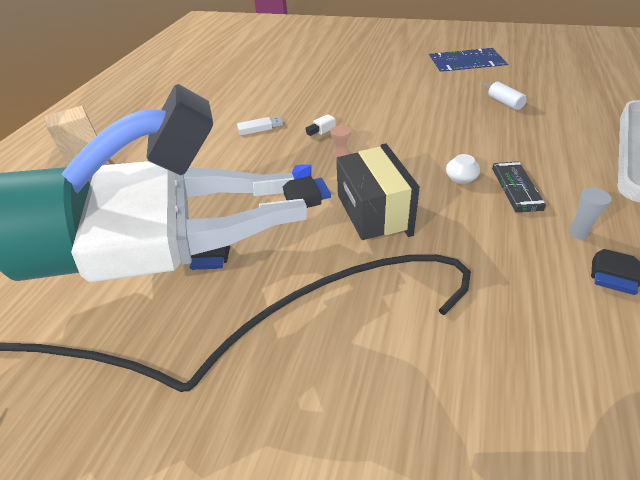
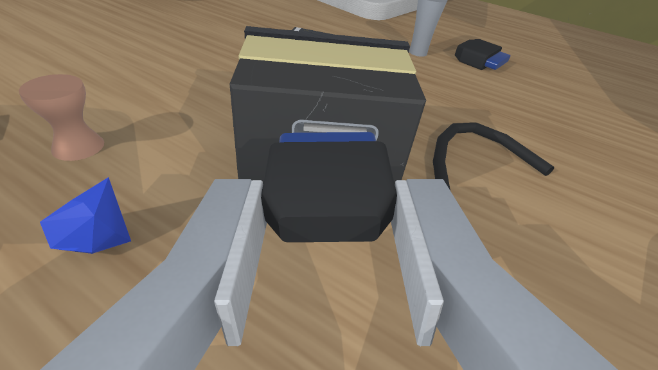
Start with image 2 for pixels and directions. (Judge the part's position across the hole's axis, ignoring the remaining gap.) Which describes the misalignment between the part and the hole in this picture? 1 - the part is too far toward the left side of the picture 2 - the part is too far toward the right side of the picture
1
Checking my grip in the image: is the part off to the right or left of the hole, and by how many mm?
Left, 2.2 mm
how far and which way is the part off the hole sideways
2.2 mm left
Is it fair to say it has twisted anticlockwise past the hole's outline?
Yes
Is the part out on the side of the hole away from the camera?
No
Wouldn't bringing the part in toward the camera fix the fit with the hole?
No
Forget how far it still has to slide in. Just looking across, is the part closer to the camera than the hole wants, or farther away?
closer
